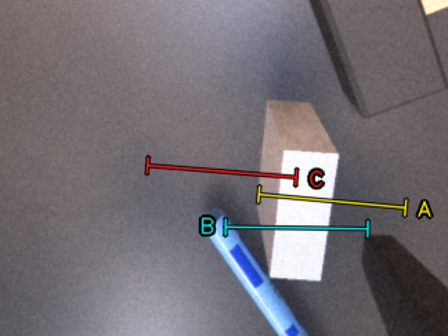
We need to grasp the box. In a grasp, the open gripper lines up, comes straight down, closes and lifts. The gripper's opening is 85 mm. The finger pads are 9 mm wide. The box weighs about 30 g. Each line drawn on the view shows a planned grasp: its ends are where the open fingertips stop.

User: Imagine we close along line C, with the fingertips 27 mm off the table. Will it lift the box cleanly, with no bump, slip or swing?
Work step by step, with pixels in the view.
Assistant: Open fingertips: (147, 165) and (296, 177)
Way in: a finger hits the box at (310, 211).
Answer: No.
